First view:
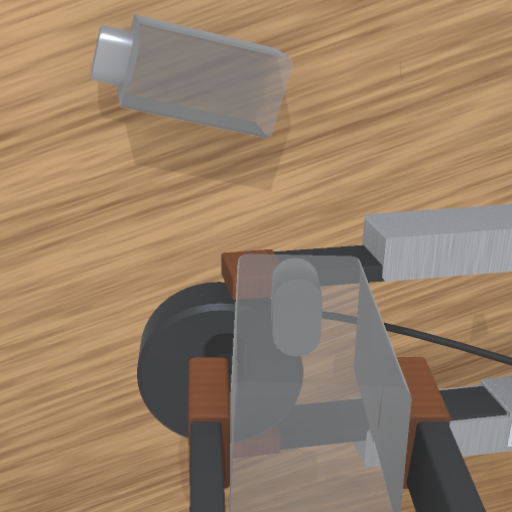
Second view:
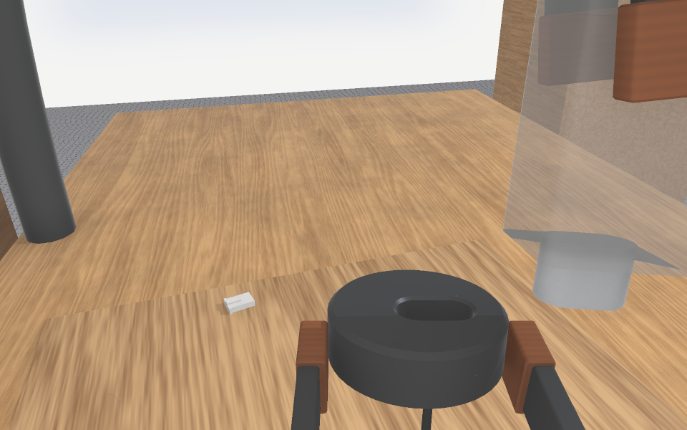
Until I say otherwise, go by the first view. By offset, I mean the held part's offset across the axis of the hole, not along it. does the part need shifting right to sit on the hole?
no

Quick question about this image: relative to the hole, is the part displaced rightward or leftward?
It's displaced rightward.

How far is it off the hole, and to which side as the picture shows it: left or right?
24.9 mm to the right

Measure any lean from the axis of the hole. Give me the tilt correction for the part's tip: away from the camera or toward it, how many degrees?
Toward the camera, 5°

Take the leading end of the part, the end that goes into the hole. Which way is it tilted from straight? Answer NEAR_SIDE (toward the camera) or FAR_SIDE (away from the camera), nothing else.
FAR_SIDE

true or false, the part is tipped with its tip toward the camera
false

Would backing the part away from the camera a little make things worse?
No

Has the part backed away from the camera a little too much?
No

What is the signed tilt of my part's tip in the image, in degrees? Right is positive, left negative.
4°
